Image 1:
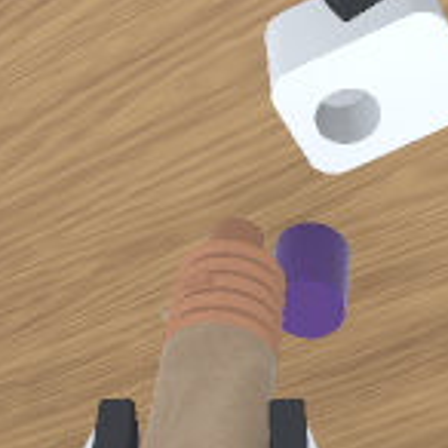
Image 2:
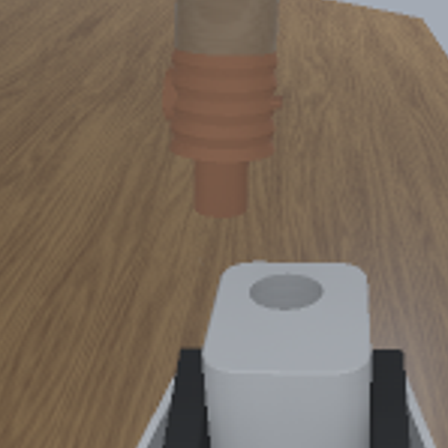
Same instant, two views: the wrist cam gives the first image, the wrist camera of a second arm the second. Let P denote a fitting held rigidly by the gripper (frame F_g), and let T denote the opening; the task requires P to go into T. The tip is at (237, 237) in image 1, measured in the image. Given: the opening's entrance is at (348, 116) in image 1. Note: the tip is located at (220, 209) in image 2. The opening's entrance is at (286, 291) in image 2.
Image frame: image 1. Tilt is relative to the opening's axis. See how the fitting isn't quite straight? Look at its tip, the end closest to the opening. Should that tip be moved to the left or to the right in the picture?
Left
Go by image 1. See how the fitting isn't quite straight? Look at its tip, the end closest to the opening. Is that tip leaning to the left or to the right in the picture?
Right
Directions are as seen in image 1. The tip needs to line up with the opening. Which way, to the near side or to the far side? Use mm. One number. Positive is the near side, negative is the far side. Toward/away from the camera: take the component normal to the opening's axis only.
24.9
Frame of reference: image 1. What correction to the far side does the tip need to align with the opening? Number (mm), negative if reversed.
-24.9
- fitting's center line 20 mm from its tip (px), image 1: (226, 310)
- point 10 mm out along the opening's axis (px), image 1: (355, 149)
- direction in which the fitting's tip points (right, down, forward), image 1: [0.08, -0.55, 0.83]
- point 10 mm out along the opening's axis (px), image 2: (284, 237)
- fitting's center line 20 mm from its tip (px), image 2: (223, 111)
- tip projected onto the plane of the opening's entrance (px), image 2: (220, 213)
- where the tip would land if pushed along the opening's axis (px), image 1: (237, 234)
